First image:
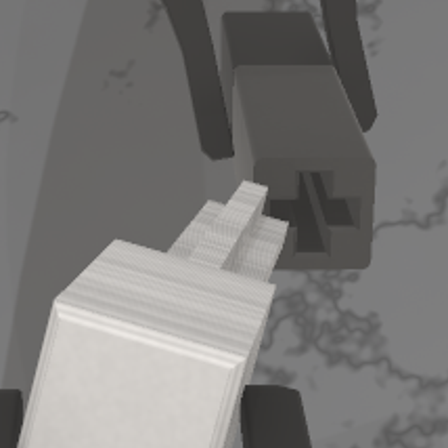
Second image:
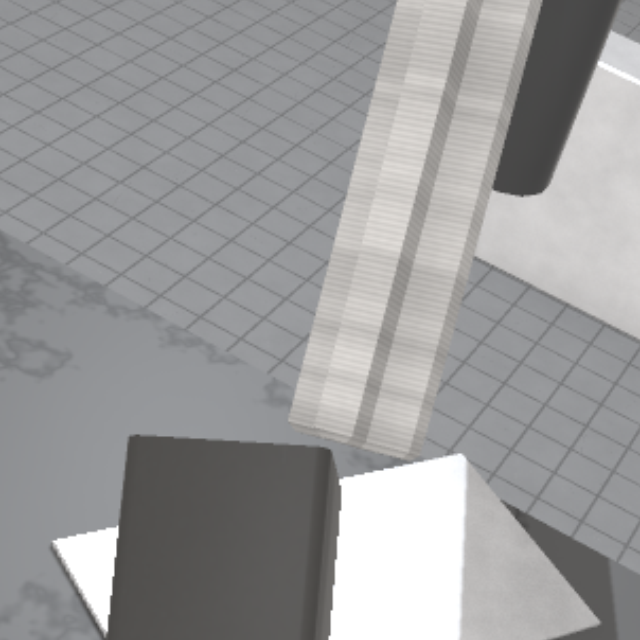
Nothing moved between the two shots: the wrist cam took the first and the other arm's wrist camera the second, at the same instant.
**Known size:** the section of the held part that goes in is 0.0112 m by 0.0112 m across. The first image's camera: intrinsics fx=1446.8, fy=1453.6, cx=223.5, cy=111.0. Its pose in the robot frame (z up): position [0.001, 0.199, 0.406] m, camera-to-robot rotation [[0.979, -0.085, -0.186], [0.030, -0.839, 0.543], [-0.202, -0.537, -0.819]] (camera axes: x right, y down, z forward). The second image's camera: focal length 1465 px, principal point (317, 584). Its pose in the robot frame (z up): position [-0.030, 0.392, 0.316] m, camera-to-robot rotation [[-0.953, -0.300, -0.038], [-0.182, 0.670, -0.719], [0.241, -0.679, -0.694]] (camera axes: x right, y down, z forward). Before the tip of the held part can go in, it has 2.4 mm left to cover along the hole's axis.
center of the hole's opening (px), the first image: (313, 214)
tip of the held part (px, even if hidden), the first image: (246, 222)
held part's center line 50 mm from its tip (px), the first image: (190, 314)
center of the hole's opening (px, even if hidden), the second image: (240, 466)
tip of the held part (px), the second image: (351, 445)
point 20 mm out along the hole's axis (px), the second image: (261, 247)
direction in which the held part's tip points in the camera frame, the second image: [-0.25, 0.96, 0.08]
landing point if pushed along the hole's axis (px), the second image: (349, 473)
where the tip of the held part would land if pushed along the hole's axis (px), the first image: (244, 215)
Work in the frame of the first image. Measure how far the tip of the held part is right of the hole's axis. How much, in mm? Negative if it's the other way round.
-9.1
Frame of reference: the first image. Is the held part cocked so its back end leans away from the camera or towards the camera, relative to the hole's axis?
towards
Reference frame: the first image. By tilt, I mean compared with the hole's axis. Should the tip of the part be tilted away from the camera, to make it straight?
No
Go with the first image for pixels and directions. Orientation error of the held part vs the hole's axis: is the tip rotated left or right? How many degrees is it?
right, 7°
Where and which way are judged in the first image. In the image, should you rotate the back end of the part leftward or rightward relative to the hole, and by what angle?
Rightward, 7°
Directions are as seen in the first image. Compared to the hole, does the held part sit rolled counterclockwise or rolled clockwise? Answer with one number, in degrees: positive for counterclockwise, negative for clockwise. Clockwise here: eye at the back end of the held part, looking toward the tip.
-13
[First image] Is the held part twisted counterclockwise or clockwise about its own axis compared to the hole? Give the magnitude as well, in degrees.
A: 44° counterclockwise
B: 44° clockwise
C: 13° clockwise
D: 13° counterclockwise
C
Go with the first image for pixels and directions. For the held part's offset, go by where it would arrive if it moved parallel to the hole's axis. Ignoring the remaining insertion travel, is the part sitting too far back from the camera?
No.
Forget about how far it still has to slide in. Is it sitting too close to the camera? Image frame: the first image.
Yes
